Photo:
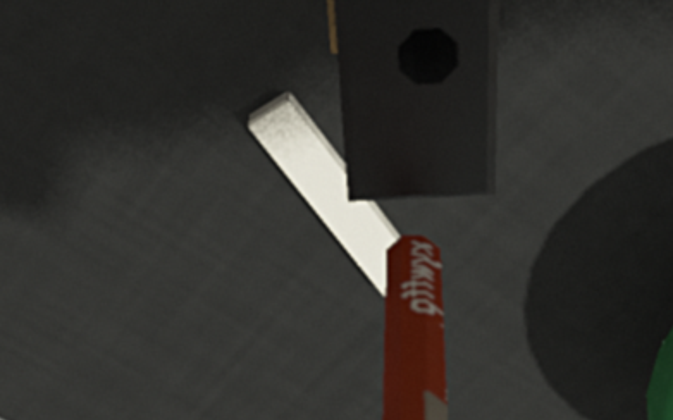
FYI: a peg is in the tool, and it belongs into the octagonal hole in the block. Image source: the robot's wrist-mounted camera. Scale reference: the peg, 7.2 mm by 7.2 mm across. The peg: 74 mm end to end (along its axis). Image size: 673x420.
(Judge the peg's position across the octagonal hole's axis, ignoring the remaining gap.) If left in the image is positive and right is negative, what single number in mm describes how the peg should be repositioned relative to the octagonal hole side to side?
-4.3 mm
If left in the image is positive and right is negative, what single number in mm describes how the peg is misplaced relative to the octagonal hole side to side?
+4.3 mm
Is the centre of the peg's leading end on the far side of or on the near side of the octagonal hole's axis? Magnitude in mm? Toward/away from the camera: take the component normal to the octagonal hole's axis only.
far side, 25.5 mm
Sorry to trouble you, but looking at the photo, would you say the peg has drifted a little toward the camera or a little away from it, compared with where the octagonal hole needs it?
away
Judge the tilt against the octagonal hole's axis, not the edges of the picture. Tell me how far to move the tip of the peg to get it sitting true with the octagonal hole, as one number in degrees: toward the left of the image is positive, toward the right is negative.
2°
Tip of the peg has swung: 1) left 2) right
2
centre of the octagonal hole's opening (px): [428, 56]
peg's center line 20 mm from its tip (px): [414, 351]
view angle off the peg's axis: 34°
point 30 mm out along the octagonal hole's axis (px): [443, 181]
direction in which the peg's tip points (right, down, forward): [0.04, -0.62, 0.78]
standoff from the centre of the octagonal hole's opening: 6.2 mm
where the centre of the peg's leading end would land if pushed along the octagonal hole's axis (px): [411, 232]
